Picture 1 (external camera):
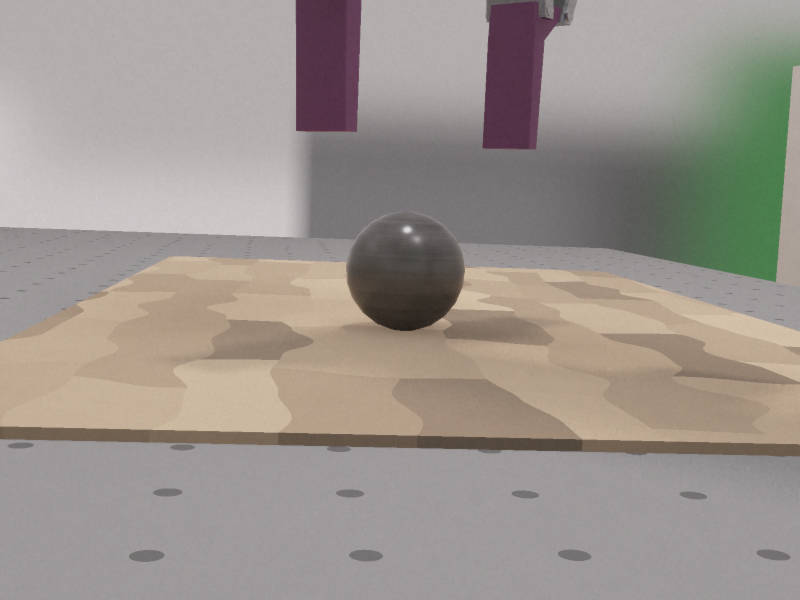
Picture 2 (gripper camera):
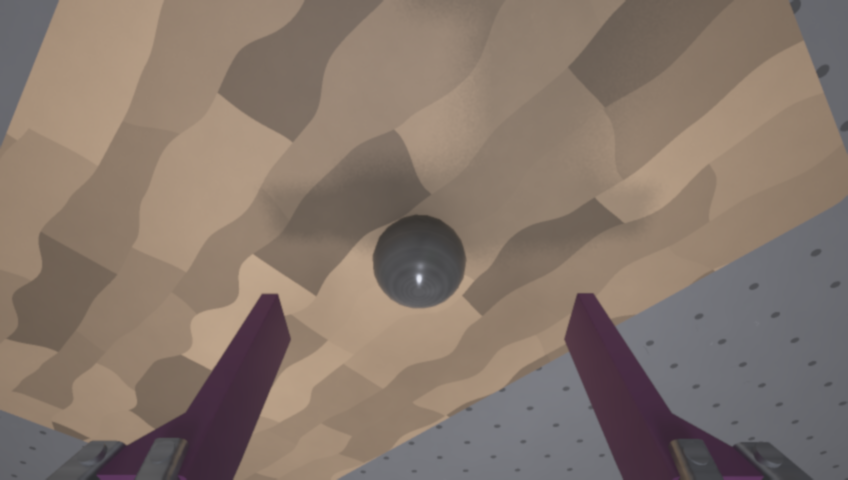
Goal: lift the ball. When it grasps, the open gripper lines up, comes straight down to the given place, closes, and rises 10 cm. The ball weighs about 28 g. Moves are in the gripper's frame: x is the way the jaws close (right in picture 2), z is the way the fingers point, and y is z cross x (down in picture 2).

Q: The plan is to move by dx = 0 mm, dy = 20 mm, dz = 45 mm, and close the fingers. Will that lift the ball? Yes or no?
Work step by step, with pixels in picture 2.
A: Open fingertips: (323, 283) and (530, 282)
Their height above the table: 26 mm
Way in: clear.
The fingers overlap it by 18 mm from their tips.
Width at the pads: 43 mm
Once gripped, the pads press on it about 10° from head-on.
Weight: about 28 g
Center of mass: (419, 261), 10 mm horizontally from the middle of where it's gripped
The pads can hold that.
Answer: Yes
